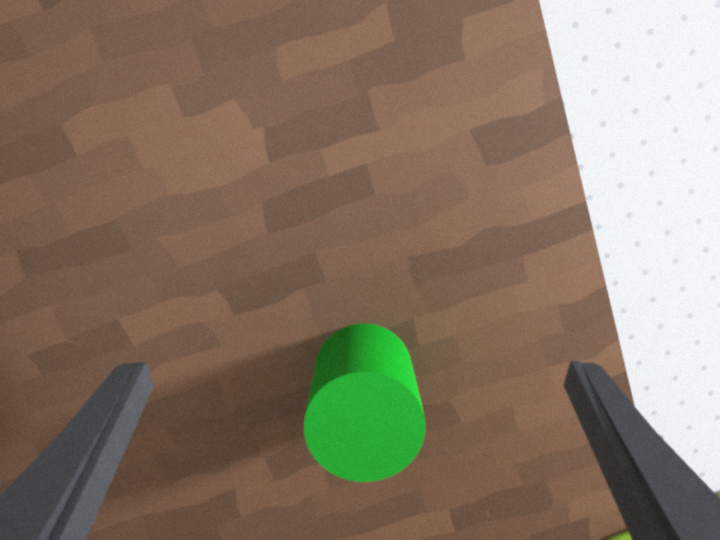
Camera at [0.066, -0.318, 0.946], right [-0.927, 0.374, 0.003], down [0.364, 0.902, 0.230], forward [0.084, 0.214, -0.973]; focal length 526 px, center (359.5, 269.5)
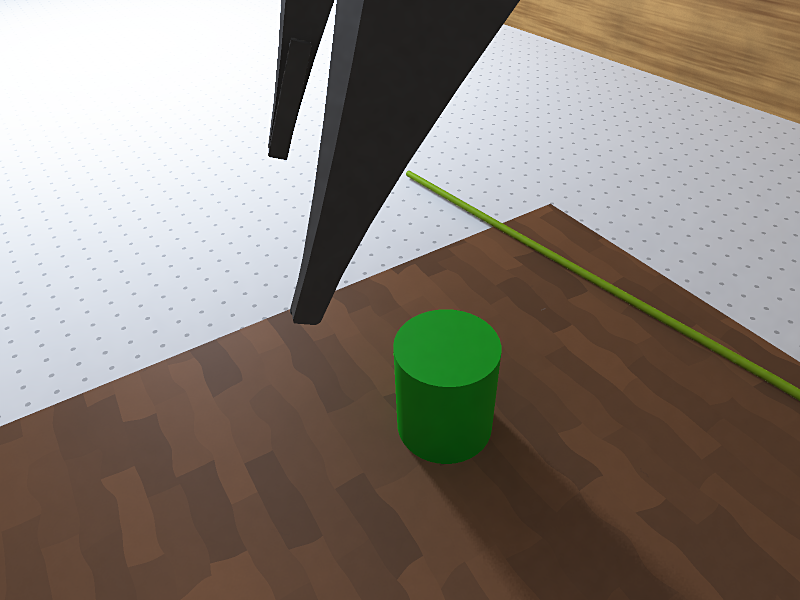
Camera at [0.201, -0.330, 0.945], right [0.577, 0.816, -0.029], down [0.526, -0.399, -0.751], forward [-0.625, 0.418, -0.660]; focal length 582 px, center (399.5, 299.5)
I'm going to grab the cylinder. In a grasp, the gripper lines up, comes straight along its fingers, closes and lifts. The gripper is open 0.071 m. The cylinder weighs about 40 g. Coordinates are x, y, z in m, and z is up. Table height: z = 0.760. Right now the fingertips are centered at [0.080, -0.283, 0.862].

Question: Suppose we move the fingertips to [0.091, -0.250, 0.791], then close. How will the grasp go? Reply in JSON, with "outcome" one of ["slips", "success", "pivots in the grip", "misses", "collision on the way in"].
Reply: {"outcome": "success"}

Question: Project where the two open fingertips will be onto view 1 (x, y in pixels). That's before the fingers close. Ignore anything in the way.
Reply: [253, 380] and [477, 380]
